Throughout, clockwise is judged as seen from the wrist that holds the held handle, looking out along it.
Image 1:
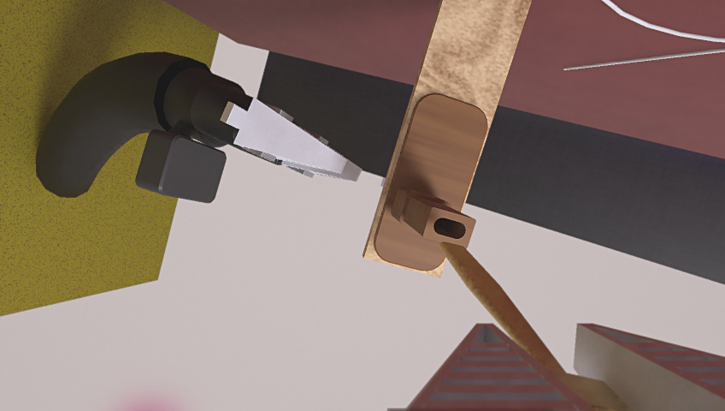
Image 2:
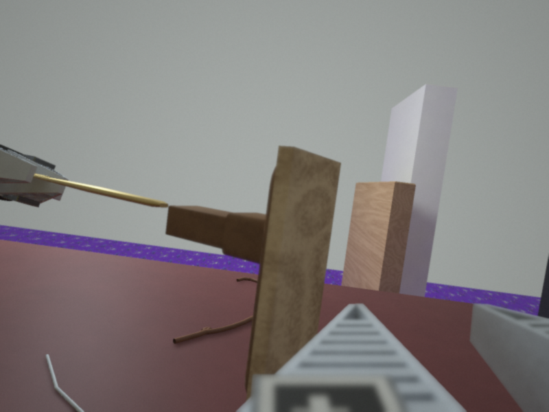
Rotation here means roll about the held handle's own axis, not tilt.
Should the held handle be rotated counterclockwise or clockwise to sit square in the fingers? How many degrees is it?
counterclockwise, 13.4°
